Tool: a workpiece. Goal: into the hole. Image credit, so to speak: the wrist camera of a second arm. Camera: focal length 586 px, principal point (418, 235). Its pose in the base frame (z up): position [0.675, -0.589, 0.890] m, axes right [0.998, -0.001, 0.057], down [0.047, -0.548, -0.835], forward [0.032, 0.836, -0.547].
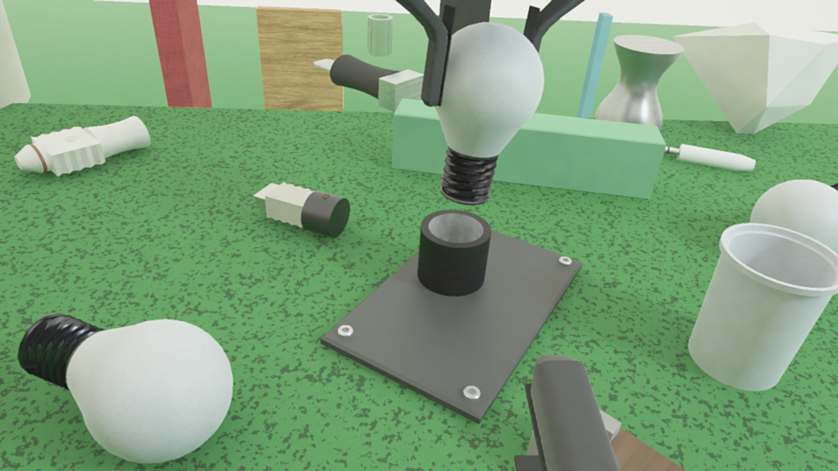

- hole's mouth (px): (456, 227)
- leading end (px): (464, 194)
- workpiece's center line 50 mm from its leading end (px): (494, 38)
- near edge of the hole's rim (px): (454, 242)
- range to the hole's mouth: 19.8 cm
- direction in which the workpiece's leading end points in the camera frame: [-0.13, 0.85, 0.50]
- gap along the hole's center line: 12 mm
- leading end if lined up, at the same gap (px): (459, 196)
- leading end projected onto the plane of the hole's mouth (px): (460, 225)
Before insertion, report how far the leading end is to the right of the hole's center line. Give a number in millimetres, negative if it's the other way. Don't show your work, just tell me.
1
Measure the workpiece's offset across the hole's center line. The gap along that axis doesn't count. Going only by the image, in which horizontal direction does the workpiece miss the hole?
Rightward
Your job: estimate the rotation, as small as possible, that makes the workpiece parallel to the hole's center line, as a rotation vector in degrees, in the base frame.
[3, -4, 0]
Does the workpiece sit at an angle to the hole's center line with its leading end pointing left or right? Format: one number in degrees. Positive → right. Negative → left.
-4
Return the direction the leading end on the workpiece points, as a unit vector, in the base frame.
[-0.08, -0.05, -1.00]
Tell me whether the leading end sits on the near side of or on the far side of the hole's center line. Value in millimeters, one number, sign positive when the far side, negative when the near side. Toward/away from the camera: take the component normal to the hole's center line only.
2
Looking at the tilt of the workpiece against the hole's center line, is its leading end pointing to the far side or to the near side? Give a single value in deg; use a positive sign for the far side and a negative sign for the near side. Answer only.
-3
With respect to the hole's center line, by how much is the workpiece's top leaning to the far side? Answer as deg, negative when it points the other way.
3
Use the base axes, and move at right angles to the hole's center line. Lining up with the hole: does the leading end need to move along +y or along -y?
-y
